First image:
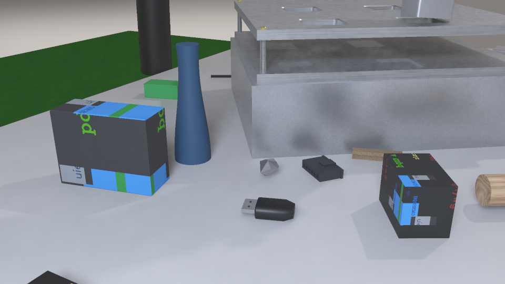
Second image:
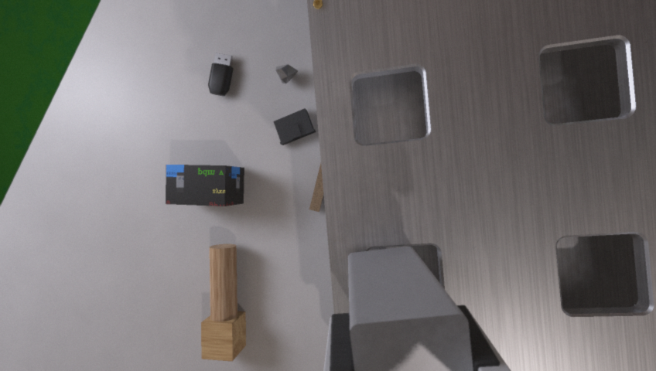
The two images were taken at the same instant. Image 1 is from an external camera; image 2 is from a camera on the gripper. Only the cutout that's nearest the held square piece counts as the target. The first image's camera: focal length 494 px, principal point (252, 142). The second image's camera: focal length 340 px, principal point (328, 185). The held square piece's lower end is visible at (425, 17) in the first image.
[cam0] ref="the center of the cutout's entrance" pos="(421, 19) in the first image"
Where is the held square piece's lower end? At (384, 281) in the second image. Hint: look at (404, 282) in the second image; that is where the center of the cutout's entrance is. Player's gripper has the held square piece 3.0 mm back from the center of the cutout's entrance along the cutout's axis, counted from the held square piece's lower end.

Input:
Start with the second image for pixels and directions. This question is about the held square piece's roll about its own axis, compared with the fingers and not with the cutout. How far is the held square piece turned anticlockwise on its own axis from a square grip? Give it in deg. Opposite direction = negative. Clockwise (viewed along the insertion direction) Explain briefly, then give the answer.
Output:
Across its tip, its midline runs from (351, 285) to (417, 278)
Square in the fingers, that would run from (351, 284) to (417, 279)
So it's rolled about 2° anticlockwise
=> 2
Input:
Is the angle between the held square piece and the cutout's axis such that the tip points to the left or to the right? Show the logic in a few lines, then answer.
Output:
Tip at (384, 281)
50 mm back along its center line: (401, 335)
If it were straight, that would be at (383, 324)
The difference has a component of 16.4 px to the right
At about 3.05 px/mm, that's 16.4 / 3.05 = 5.4 mm
Its back end leans asin(5.4 / 50) = 6° that way, so its tip points to the left
=> left
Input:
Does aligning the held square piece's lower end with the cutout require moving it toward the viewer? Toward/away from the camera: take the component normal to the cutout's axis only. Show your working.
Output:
The second image: tip at (384, 281), cutout at (404, 282)
The first image: tip at (425, 17), cutout at (421, 19)
Let g be the gap along the axis, d the offset away from the second image's camera, and s the offset to the right in the second image
s ≈ -9.7 mm
In the second image it looks -1.7 mm out along the axis: 0.28 g + 0.95 d + 0.09 s = -1.7
In the first image it looks 1.7 mm out along the axis: 0.99 g + 0.06 d + 0.12 s = 1.7
Solving: g = 3.0 mm, d = -1.8 mm
=> no
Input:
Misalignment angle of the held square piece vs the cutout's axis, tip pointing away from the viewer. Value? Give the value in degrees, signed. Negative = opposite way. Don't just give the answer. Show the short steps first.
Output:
Tip at (384, 281)
50 mm back along its center line: (401, 335)
If it were straight, that would be at (383, 324)
The difference has a component of 12.0 px away from the viewer
At about 3.01 px/mm, that's 12.0 / 3.01 = 4.0 mm
Its back end leans asin(4.0 / 50) = 5° that way, so its tip points toward the viewer
=> -5
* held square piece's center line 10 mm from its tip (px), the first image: (427, 5)
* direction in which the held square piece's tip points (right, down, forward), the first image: [-0.06, 0.96, 0.26]
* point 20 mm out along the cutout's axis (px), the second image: (407, 296)
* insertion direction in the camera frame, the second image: [0.17, -0.01, 0.99]
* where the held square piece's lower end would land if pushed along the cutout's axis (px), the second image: (384, 280)
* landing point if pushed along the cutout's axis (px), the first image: (424, 21)
